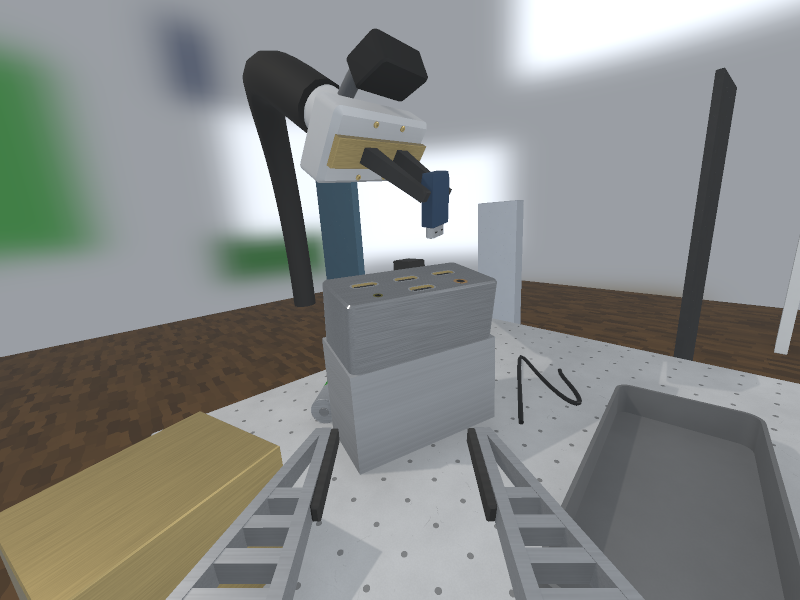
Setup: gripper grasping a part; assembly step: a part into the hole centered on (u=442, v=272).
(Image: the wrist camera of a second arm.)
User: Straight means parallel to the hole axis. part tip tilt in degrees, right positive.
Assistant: 2.4

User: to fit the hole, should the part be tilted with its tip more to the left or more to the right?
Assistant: left

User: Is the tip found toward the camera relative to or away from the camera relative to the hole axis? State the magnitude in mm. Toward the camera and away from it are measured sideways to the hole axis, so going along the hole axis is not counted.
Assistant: Hard to tell from this view: somewhere between 3 mm toward and 9 mm away. I'd look again from closer, or from another side.

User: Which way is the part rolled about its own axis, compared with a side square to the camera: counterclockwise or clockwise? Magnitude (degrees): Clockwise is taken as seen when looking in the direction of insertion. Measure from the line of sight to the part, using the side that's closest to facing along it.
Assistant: clockwise, 31.7°

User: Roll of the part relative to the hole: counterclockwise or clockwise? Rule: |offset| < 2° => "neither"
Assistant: counterclockwise

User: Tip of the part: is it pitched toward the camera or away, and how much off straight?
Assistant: Away, 5.8°

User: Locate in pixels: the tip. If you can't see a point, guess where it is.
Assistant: (434, 235)

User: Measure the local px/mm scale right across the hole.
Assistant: 1.2

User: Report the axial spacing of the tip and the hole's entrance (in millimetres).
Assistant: 32 mm

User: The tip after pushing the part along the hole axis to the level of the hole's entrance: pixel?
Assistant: (432, 272)

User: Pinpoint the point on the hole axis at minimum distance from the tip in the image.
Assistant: (445, 236)
